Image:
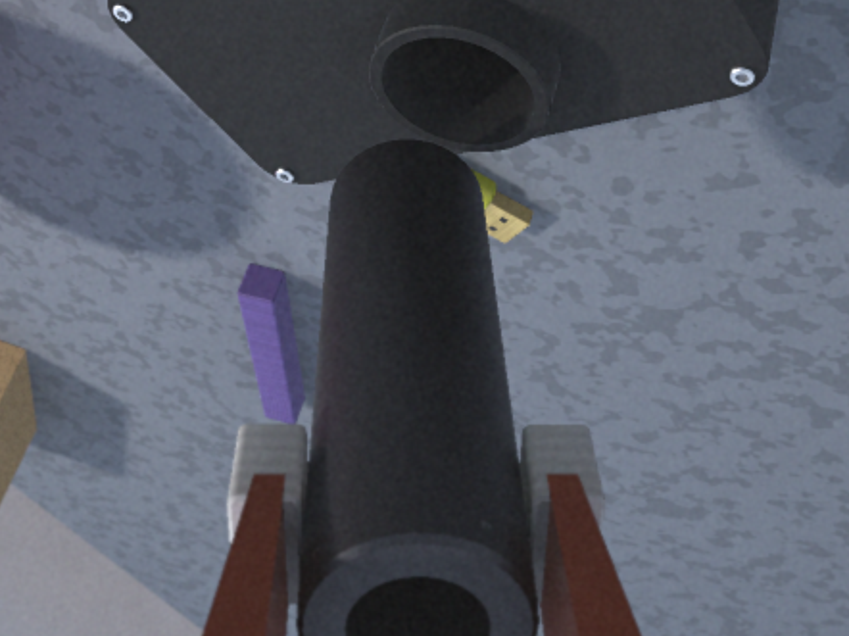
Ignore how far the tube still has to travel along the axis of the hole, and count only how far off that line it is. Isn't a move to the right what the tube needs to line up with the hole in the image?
Yes

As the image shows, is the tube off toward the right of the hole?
No

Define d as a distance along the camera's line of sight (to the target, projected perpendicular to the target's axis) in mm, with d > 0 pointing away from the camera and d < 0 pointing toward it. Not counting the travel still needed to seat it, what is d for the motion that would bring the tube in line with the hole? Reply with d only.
-16

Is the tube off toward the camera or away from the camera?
away from the camera

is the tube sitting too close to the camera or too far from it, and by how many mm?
too far from the camera, 16 mm

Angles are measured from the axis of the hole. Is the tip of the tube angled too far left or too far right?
Too far left

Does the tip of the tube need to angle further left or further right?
Further right

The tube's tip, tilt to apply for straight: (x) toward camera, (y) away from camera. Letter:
x
